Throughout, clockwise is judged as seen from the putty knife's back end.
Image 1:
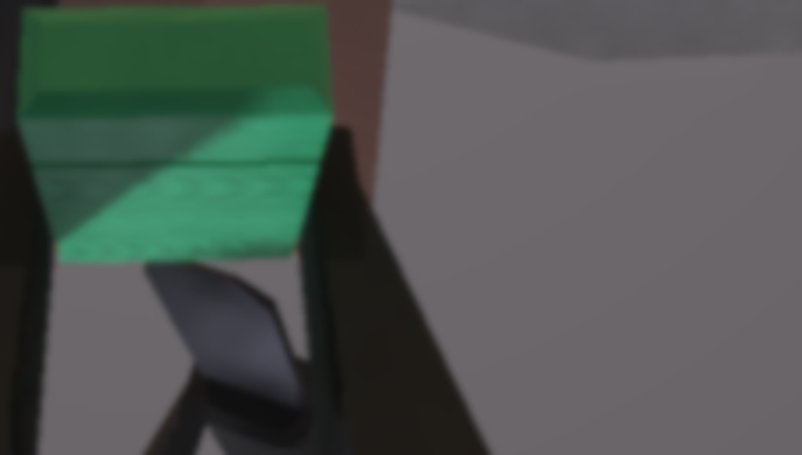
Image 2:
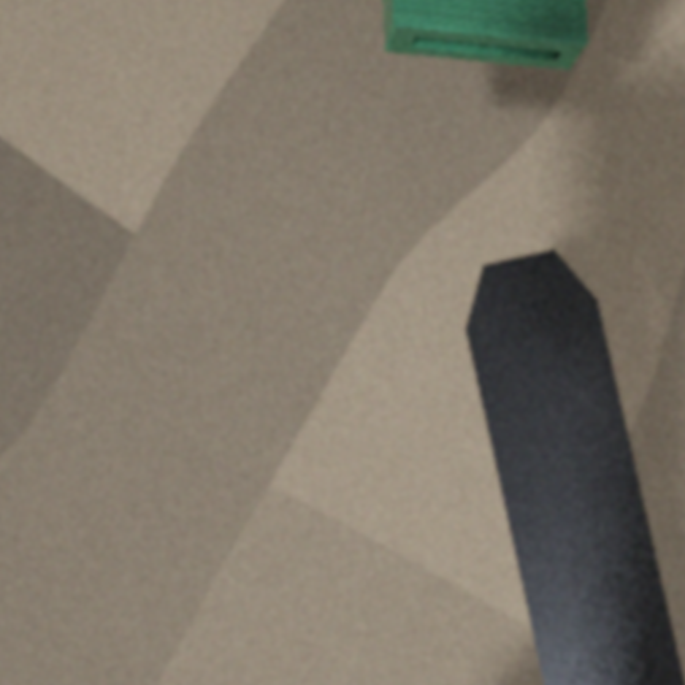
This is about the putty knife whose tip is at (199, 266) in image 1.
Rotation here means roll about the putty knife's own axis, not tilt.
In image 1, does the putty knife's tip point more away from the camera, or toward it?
toward
